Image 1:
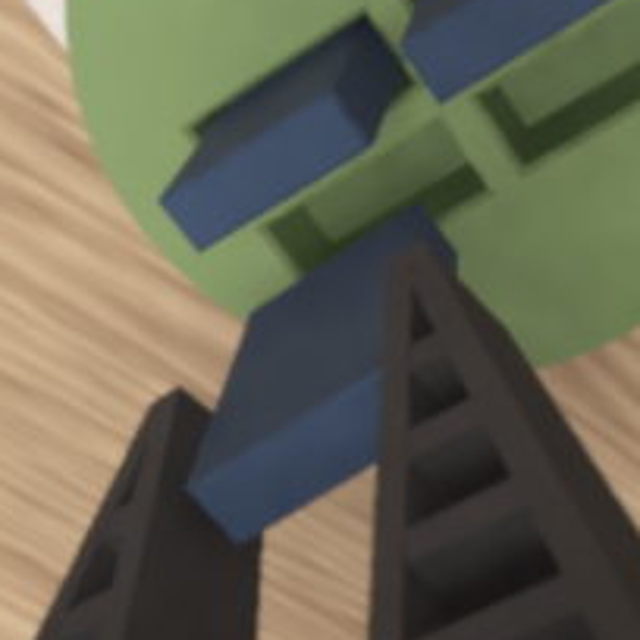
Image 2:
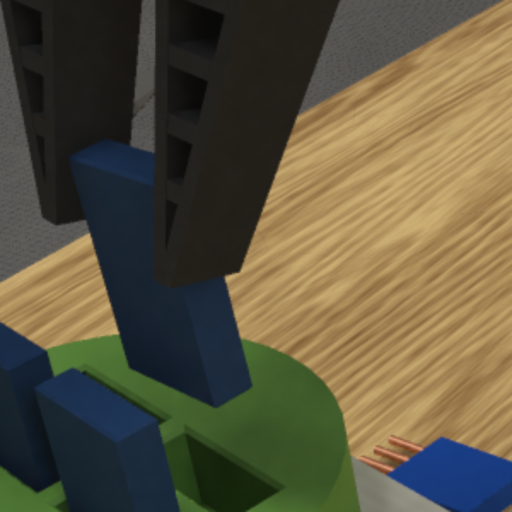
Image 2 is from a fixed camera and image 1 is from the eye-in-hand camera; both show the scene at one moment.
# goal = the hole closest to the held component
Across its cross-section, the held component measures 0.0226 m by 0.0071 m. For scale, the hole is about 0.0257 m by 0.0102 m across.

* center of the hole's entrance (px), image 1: (374,209)
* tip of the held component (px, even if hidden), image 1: (353,280)
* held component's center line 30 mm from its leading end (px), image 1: (324,418)
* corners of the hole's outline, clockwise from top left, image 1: (264,228), (440,120), (488,190), (313,292)
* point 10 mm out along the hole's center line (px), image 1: (362,244)
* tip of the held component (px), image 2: (190,380)
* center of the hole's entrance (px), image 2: (204,472)
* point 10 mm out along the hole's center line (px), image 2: (191,419)
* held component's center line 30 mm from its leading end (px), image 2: (141,200)
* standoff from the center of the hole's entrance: 17.0 mm
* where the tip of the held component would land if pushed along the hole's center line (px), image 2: (211,471)
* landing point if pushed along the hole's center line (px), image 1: (373,218)
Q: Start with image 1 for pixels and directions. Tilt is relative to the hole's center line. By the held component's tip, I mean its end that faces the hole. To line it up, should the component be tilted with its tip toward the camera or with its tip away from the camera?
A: Tilt it 3° with its tip toward the camera.
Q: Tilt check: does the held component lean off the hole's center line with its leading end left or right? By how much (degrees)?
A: left, 3°
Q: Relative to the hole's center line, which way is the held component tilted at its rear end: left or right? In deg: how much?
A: right, 3°
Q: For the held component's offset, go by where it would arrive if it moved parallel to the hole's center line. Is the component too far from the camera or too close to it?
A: Too far from the camera, by 1.1 mm.
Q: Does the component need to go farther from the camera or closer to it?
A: Closer to the camera, by 1.1 mm.
